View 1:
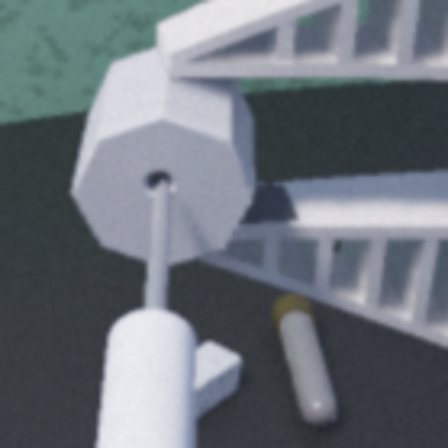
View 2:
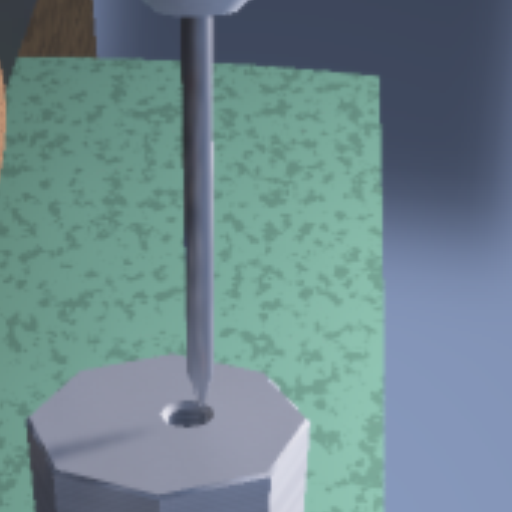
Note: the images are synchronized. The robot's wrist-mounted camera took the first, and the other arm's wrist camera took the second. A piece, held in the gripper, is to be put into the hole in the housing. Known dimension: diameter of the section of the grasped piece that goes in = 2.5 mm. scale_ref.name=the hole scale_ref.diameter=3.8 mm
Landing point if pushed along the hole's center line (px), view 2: (201, 418)
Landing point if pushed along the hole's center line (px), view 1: (164, 176)
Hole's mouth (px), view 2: (187, 413)
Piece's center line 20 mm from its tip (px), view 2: (198, 201)

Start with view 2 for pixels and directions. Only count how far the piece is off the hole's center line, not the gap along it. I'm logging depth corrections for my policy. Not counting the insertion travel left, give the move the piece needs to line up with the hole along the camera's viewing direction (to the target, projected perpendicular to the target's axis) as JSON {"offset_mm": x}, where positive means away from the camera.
{"offset_mm": 1}

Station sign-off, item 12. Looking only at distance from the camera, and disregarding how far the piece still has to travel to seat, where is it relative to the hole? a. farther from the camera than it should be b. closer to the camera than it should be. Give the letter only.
b
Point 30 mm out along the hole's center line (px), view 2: (187, 97)
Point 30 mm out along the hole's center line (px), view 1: (146, 302)
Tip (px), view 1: (163, 180)

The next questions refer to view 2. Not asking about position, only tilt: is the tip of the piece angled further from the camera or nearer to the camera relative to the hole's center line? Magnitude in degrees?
0.8° further
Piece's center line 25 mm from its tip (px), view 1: (157, 280)
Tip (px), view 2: (201, 406)
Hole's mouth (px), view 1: (159, 183)
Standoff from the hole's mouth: 1 mm

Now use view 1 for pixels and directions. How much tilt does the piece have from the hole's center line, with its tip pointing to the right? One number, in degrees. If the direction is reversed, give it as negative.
-0.9

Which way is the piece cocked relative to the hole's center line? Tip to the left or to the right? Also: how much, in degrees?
0.9° left

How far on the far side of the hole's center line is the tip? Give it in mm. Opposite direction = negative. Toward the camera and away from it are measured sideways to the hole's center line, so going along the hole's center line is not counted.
-1

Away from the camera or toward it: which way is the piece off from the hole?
toward
